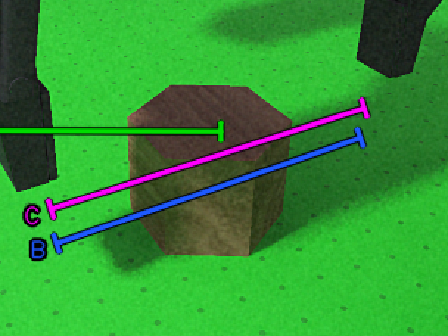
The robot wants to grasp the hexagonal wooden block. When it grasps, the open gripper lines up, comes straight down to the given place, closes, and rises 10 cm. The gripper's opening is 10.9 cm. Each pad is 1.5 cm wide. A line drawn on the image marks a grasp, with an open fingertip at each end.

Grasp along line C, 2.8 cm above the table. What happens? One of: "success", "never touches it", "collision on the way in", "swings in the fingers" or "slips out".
success
